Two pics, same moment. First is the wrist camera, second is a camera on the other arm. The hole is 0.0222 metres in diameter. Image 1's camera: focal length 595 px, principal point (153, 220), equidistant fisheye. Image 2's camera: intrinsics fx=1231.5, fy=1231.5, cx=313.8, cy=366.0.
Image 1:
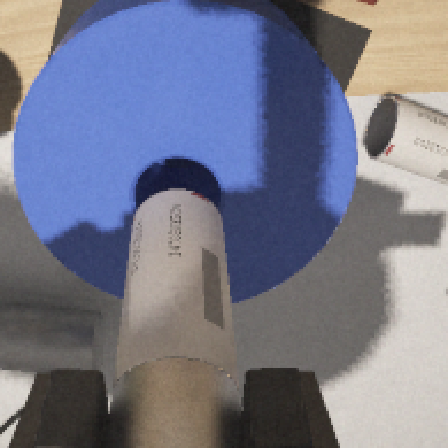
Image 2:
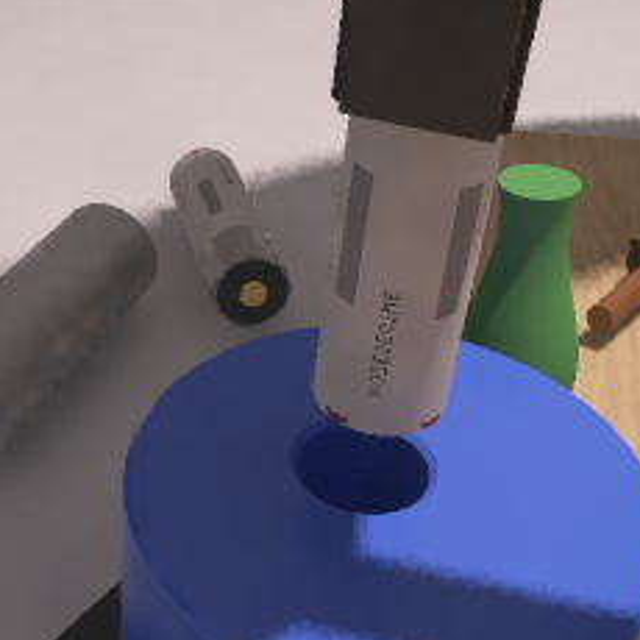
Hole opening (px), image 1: (177, 198)
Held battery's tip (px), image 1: (177, 227)
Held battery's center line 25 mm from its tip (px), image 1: (177, 296)
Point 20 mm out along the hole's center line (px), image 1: (176, 243)
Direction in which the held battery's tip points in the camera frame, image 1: [0.04, -0.53, 0.85]
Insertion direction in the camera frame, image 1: [0.04, -0.53, 0.85]
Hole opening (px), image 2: (364, 462)
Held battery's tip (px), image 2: (379, 394)
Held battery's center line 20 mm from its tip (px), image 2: (398, 288)
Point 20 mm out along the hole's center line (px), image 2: (381, 364)
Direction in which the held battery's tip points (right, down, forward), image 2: [-0.11, 0.79, 0.60]
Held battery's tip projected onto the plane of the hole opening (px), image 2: (367, 463)
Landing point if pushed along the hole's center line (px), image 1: (177, 197)
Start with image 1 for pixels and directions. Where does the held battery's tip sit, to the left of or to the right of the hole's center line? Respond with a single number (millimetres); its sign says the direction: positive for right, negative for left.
0.1
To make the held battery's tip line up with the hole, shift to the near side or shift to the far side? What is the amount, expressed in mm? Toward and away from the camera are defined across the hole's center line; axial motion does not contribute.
0.5 mm to the far side
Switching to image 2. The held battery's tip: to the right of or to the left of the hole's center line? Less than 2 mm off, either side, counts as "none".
none
